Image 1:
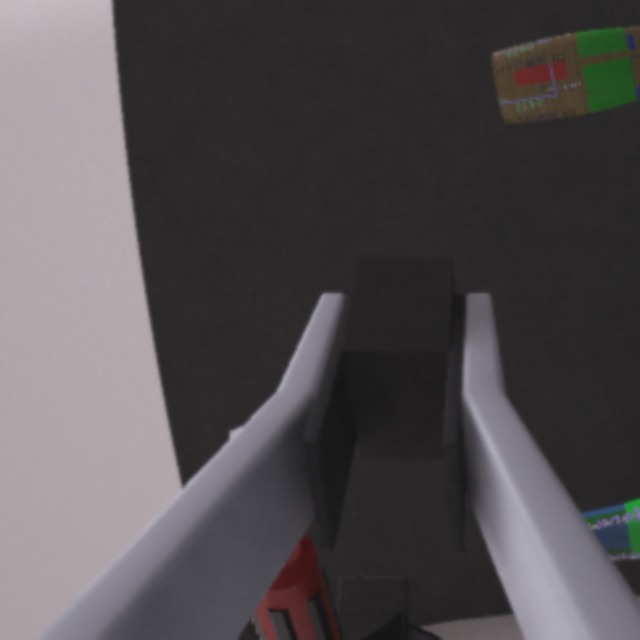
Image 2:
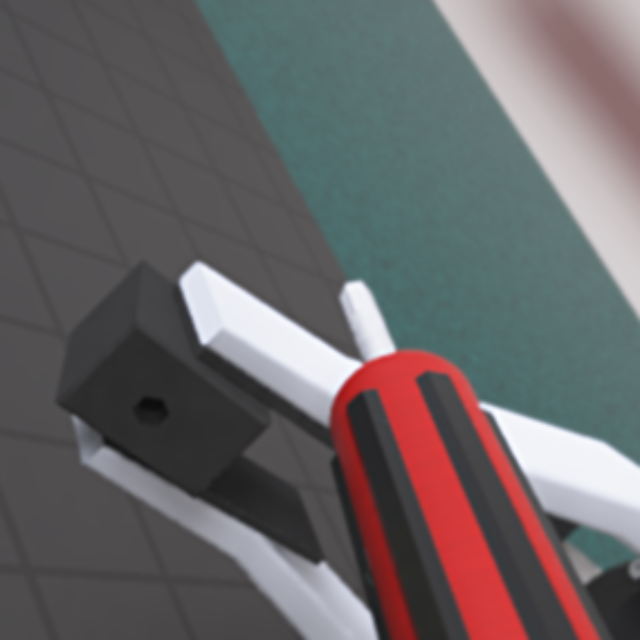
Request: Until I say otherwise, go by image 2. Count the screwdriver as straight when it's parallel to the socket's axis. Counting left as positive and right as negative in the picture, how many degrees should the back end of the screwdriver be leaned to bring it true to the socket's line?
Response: 2°

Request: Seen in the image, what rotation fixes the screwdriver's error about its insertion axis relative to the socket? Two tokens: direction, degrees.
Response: clockwise 22

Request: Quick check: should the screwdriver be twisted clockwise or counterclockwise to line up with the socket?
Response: clockwise

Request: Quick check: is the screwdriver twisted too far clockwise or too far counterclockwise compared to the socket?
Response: counterclockwise

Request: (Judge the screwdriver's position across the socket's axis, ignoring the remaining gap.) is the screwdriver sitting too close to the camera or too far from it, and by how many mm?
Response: too close to the camera, 15.5 mm

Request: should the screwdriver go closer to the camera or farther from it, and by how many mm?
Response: farther from the camera, 15.5 mm

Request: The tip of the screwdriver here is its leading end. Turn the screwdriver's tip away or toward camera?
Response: away

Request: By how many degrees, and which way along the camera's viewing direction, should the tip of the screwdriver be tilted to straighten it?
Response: 3° away from the camera

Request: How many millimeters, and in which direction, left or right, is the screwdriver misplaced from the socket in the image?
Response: 29.4 mm, right

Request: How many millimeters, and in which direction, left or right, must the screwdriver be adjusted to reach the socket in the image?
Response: 29.4 mm, left
